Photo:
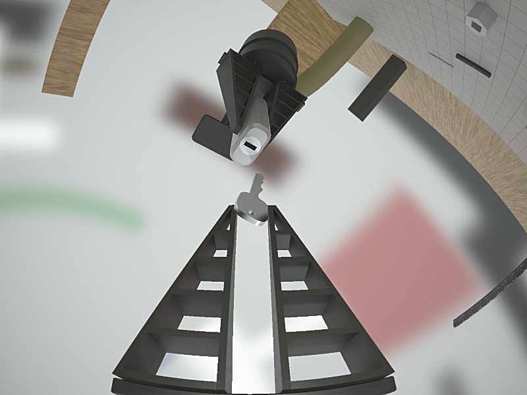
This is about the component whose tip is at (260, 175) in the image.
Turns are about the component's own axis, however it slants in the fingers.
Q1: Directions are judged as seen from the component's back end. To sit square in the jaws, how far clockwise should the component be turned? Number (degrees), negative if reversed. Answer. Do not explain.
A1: -29
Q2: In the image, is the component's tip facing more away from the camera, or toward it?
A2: away
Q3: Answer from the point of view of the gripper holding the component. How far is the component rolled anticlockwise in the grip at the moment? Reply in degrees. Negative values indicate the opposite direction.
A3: -29
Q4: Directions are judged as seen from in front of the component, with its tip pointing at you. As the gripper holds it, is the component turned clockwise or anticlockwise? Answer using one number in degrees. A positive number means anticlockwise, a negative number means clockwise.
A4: 29
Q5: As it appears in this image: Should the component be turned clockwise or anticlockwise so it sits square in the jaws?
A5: anticlockwise
